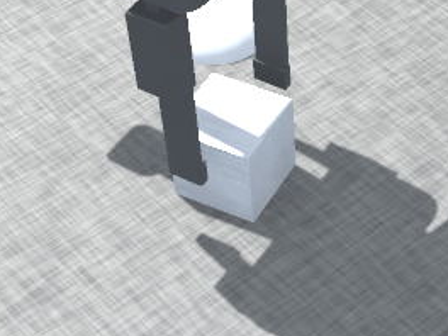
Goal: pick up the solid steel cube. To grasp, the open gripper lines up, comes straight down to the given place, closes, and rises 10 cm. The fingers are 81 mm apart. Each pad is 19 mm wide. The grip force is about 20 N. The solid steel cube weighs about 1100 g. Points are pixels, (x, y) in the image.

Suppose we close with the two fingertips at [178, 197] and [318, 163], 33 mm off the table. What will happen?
It slips out as the fingers close.
